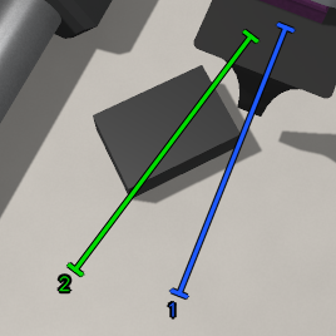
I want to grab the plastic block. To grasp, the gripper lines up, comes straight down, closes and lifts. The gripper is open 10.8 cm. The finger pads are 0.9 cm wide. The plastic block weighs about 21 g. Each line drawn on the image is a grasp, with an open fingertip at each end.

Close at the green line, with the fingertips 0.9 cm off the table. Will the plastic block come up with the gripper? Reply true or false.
true
